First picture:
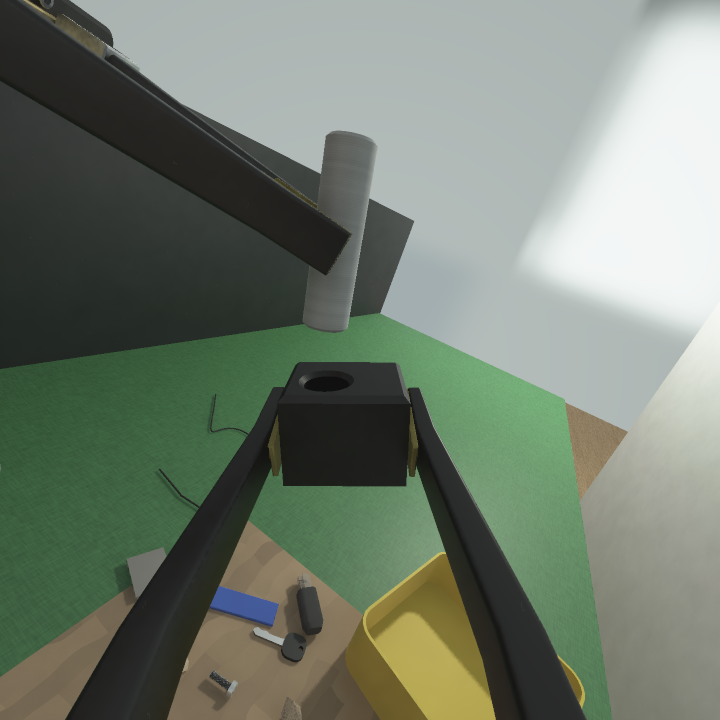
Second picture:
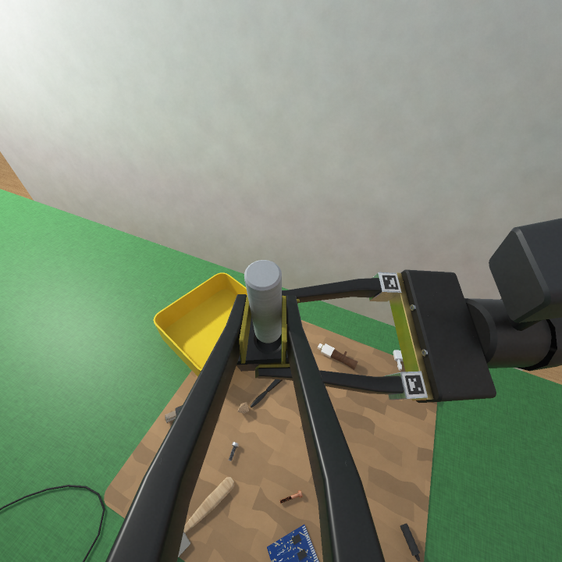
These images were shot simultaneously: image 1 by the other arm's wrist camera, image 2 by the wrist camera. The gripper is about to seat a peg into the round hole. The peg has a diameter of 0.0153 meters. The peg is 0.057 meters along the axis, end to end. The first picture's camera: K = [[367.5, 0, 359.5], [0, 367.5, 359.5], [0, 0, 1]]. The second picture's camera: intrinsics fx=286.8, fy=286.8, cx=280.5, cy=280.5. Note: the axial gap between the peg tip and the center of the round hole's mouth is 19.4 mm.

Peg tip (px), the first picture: [324, 326]
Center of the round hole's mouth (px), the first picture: [326, 380]
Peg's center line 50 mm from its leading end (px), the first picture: [348, 163]
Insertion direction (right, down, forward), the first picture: [0.00, 0.94, 0.33]
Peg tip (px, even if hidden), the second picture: [268, 331]
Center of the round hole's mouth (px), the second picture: [269, 338]
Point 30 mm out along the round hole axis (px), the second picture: [268, 325]
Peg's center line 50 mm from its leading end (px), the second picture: [263, 282]
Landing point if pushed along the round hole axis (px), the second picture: [268, 338]
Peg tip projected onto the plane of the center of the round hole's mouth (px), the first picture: [326, 380]
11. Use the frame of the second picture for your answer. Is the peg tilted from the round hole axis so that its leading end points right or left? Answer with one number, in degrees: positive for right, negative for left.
1
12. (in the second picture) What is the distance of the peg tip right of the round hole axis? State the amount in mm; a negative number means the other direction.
-0.2
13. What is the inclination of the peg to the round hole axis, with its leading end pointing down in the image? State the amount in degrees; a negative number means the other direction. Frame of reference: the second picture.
10
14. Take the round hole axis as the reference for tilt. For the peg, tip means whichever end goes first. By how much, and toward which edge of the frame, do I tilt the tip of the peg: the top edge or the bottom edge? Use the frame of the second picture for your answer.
10° toward the top edge
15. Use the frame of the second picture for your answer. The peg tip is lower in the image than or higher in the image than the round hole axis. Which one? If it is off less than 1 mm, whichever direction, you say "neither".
neither
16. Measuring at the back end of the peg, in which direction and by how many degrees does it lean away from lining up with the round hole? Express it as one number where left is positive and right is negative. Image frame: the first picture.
-10°
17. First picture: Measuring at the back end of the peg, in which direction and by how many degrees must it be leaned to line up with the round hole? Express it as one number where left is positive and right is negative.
+10°
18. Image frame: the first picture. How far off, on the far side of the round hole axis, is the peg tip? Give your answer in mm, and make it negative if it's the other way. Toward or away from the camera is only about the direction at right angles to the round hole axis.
0.2
